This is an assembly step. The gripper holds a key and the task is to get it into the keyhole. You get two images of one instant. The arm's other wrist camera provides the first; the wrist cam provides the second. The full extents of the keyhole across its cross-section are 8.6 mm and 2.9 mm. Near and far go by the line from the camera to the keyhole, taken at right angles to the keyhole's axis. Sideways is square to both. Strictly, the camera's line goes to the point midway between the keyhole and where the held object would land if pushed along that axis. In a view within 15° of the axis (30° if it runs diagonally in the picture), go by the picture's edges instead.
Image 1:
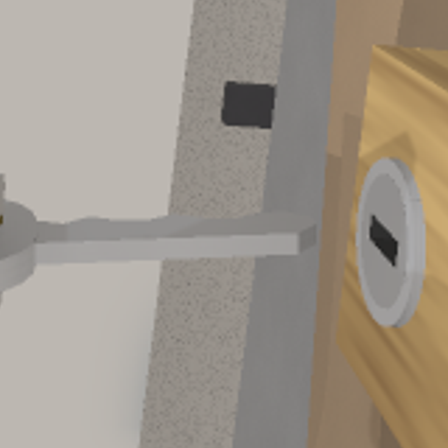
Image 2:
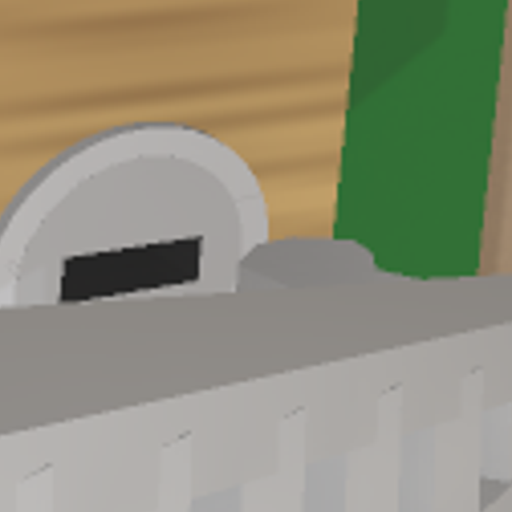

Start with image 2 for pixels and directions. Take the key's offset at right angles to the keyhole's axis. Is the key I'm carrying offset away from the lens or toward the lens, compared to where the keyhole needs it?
It's offset away from the lens.

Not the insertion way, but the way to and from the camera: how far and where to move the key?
4 mm closer to the camera

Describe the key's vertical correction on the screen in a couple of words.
Move it down

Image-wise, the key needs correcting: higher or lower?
Lower

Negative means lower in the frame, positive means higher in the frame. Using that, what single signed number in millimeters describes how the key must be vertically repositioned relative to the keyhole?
-5 mm

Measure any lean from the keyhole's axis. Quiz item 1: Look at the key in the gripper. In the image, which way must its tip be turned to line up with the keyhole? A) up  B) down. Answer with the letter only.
A

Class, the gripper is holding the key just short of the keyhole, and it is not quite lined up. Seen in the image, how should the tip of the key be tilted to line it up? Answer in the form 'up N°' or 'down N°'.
up 5°

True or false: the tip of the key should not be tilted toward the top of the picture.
False
